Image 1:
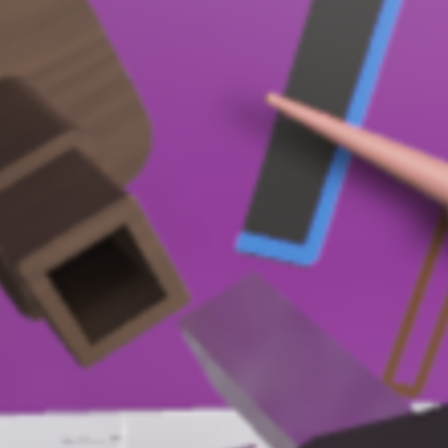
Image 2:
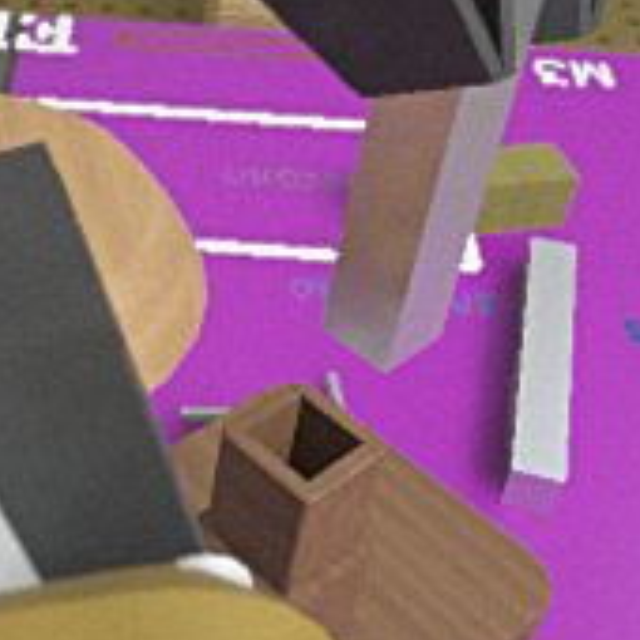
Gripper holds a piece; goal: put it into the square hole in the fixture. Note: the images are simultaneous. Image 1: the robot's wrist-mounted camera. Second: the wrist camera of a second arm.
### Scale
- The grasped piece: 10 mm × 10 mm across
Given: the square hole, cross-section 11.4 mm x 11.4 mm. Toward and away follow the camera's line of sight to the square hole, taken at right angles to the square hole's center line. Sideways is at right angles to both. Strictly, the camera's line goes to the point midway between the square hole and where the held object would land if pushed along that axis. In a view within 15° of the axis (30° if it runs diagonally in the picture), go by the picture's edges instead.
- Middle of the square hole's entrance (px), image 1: [108, 285]
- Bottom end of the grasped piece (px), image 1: [235, 331]
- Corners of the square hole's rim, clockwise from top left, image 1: [43, 272], [125, 222], [169, 297], [91, 346]
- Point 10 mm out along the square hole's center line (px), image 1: [136, 316]
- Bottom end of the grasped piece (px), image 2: [379, 331]
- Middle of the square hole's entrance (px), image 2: [304, 437]
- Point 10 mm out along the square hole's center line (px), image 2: [316, 385]
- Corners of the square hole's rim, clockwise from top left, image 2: [244, 431], [302, 394], [365, 443], [307, 482]
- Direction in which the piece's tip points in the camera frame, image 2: [0.00, 0.76, 0.65]
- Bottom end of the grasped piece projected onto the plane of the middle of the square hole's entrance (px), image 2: [344, 467]
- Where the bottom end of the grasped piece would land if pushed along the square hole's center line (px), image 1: [155, 254]

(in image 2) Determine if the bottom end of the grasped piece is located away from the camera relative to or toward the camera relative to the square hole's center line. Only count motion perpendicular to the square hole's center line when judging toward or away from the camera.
Toward

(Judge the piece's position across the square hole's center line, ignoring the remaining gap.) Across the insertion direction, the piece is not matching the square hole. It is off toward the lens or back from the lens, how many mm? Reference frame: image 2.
Toward the lens, 4 mm.

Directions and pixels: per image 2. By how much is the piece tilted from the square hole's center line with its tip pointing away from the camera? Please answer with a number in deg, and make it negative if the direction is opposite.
0
